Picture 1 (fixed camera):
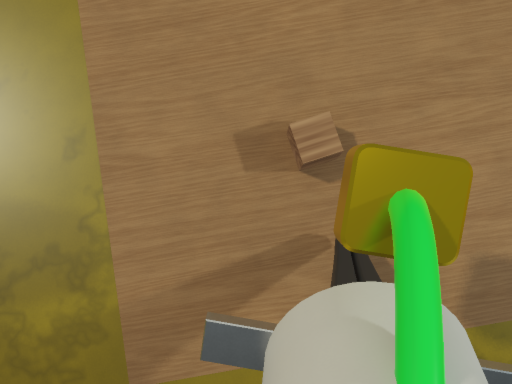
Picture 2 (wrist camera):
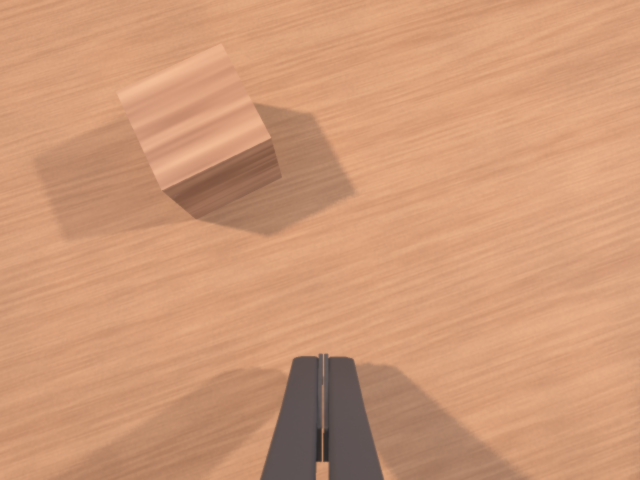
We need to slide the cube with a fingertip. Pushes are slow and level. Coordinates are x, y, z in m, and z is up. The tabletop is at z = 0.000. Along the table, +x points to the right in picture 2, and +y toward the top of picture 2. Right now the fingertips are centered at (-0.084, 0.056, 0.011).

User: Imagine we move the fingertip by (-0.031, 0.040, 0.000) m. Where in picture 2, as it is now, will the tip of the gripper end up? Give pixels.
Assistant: (190, 191)

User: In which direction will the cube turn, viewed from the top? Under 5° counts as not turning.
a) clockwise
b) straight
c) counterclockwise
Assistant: a
